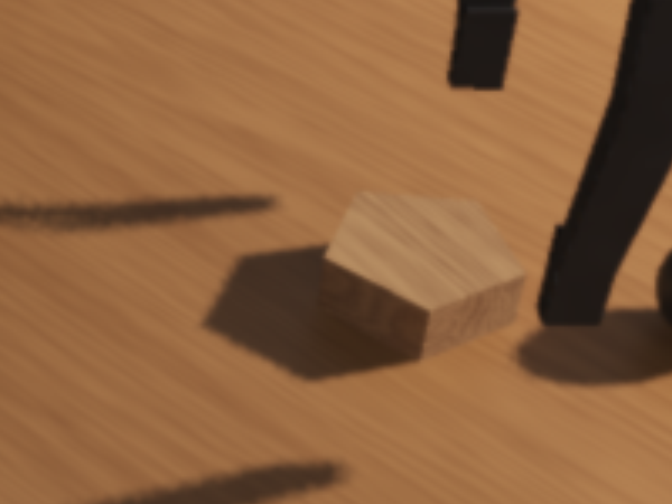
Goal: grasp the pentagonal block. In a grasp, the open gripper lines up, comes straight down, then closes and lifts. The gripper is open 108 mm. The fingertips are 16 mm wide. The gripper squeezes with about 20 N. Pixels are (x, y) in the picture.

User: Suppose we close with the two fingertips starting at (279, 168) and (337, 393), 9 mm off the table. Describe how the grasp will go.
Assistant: It slips out as the fingers close.
